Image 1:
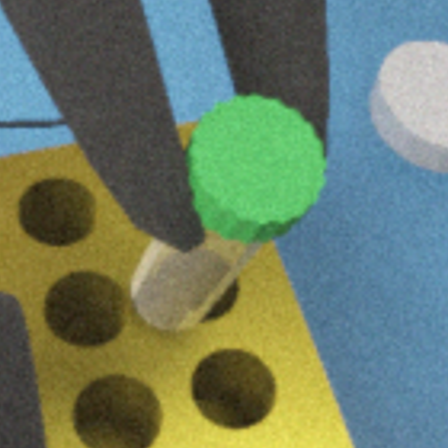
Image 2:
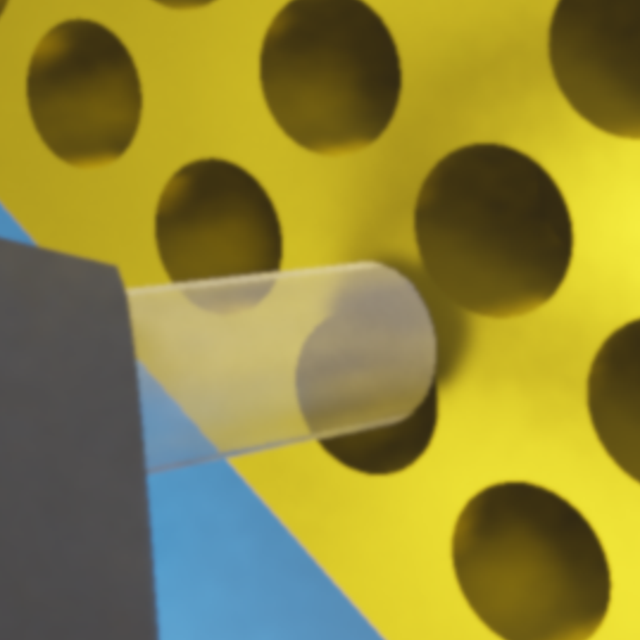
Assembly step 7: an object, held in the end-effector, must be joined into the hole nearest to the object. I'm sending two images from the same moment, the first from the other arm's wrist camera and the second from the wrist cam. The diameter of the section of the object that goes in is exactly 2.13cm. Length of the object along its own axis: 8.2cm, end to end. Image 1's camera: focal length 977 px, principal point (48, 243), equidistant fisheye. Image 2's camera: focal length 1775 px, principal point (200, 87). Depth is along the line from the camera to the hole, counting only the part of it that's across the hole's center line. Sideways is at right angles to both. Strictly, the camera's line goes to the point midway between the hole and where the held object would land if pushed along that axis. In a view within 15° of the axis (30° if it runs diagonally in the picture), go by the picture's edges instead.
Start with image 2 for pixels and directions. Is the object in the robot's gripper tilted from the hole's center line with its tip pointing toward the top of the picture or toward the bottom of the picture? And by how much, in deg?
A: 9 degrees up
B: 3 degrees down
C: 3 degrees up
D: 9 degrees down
D
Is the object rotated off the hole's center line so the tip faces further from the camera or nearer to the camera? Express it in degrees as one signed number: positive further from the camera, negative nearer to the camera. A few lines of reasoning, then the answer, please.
Tip at (376, 342)
30 mm back along its center line: (216, 368)
If it were straight, that would be at (246, 397)
The difference has a component of 19.0 px further from the camera
At about 6.5 px/mm, that's 19.0 / 6.5 = 2.9 mm
Its tail end leans asin(2.9 / 30) = 6° that way, so its tip points nearer to the camera
Answer: -6
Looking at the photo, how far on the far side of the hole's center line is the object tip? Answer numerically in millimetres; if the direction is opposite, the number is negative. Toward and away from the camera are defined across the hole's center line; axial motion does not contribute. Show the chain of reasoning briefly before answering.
Image 2: tip at (376, 342), hole at (365, 393)
Image 1: tip at (170, 292), hole at (197, 284)
Let g be the gap along the axis, d the offset away from image 2's camera, and s the offset downward in image 2
s ≈ -5.5 mm
In image 2 it looks -4.2 mm out along the axis: 0.58 g + 0.82 d + 0.02 s = -4.2
In image 1 it looks -6.2 mm across the axis (right is positive): 0.99 d - 0.17 s = -6.2
Solving: g = 3.1 mm, d = -7.2 mm
Answer: -7.2
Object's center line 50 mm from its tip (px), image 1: (217, 221)
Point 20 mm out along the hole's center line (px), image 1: (209, 246)
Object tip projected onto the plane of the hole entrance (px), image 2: (388, 337)
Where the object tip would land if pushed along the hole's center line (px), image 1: (169, 298)
